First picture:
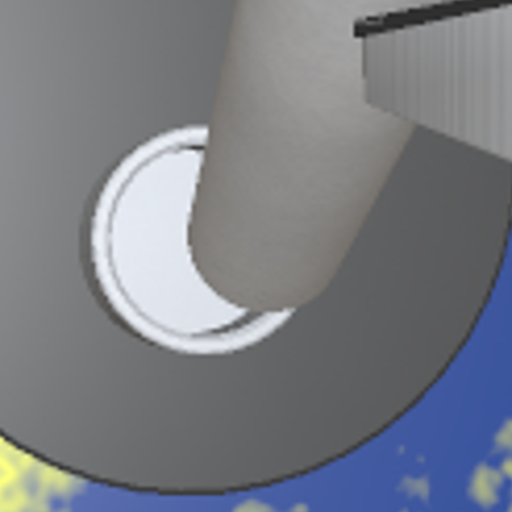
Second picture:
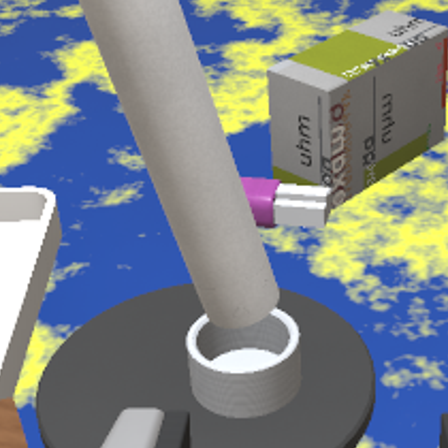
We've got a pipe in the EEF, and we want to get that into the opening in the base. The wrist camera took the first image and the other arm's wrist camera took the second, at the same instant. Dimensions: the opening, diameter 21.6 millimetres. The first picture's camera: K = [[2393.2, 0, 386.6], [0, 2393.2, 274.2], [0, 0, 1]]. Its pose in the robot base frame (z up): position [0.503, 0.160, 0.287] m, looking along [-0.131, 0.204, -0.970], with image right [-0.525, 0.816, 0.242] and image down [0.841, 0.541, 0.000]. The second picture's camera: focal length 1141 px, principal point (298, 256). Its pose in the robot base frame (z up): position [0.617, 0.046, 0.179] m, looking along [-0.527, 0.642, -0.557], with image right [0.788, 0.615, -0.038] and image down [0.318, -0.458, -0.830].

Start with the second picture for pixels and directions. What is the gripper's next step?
Tilt the pipe's rear end 12° right and 4° away from the camera, pivoting on its tip. Move the pipe 0.58 cm towards the camera. Then guide it straight in.
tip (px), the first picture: (266, 235)
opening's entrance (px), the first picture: (207, 240)
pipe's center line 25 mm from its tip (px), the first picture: (286, 182)
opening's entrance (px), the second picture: (242, 335)
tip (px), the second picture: (242, 301)
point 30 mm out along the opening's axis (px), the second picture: (233, 224)
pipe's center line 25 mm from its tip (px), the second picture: (210, 218)
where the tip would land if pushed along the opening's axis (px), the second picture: (243, 320)
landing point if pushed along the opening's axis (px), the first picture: (257, 235)
